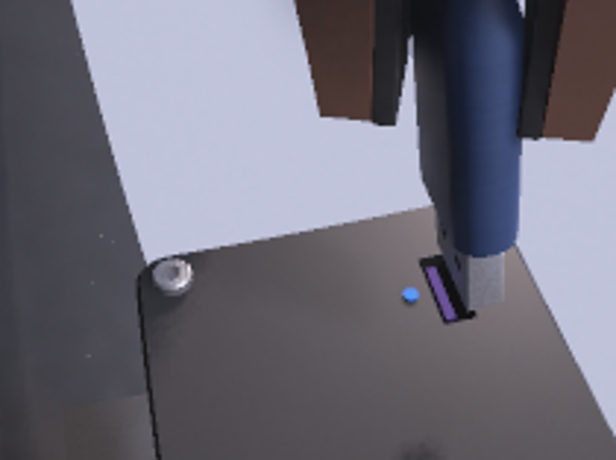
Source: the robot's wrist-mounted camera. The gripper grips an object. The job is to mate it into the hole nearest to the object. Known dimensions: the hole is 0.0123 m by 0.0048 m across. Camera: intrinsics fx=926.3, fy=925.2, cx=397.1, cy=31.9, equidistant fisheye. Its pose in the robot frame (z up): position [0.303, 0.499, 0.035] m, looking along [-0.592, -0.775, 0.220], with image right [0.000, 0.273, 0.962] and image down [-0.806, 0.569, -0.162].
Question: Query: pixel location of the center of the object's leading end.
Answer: (468, 271)
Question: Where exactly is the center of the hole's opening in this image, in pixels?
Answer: (447, 287)
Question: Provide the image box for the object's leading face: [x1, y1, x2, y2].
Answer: [436, 233, 503, 313]
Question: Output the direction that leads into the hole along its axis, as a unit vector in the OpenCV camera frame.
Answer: [0.01, 0.82, 0.57]
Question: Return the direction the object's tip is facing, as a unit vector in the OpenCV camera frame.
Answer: [0.06, 0.81, 0.58]
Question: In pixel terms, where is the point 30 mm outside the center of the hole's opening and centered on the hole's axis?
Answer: (454, 121)
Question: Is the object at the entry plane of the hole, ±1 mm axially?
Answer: no
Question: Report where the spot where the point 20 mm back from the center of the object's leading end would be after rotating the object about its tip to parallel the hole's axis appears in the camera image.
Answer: (476, 151)
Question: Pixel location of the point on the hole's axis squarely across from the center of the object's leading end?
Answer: (449, 229)
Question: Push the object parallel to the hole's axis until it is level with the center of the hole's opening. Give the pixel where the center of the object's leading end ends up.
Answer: (464, 329)
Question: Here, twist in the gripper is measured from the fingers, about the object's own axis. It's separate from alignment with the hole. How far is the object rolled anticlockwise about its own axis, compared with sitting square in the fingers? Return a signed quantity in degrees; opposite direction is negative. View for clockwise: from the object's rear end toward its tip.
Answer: 23
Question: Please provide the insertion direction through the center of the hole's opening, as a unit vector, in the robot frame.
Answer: [-1.00, 0.03, 0.00]
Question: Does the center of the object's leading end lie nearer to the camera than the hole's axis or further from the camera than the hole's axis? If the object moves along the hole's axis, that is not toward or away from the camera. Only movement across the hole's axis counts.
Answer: nearer
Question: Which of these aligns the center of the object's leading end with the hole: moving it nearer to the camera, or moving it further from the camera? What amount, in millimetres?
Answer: 7.1 mm further
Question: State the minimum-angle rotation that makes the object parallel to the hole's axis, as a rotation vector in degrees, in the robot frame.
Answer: [0, -3, 0]
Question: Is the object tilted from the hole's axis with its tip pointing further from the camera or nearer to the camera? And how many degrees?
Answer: 1 deg further
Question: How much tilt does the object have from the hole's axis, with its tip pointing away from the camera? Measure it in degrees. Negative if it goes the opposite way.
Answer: 1
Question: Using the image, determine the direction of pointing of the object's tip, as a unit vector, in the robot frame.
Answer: [-1.00, 0.03, 0.06]
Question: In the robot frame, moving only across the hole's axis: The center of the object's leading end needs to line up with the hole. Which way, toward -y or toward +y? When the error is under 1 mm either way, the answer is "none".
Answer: -y
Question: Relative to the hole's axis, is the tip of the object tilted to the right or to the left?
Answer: right
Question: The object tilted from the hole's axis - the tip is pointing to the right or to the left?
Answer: right
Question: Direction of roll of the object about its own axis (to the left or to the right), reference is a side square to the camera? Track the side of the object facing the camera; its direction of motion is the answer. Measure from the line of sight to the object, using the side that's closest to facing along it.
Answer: right
